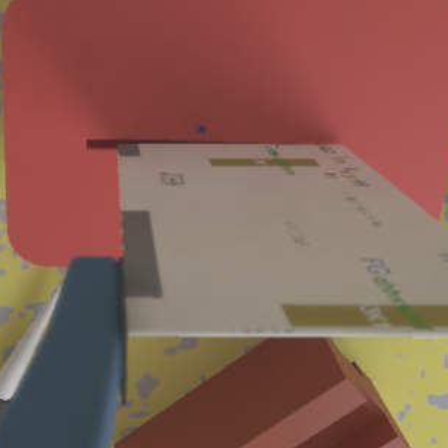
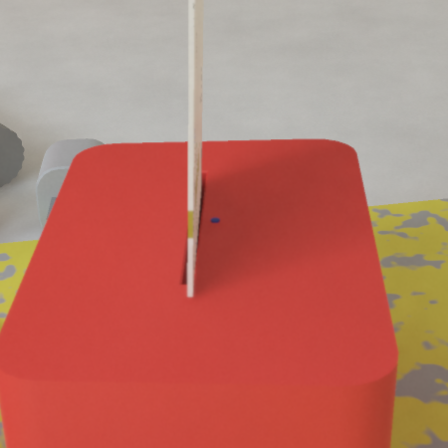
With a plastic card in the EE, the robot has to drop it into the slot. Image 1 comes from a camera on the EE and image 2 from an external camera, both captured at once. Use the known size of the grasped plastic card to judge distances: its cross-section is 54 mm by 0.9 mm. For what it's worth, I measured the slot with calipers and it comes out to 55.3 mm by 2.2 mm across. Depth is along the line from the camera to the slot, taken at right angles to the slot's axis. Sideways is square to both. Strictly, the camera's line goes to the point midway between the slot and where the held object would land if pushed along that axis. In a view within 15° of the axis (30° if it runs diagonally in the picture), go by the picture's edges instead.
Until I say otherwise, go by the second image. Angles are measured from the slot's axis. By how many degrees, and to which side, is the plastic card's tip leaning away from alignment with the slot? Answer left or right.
2 degrees, left

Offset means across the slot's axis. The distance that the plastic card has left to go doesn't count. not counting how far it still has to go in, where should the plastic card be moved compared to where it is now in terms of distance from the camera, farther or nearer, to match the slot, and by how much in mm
farther, 6.9 mm
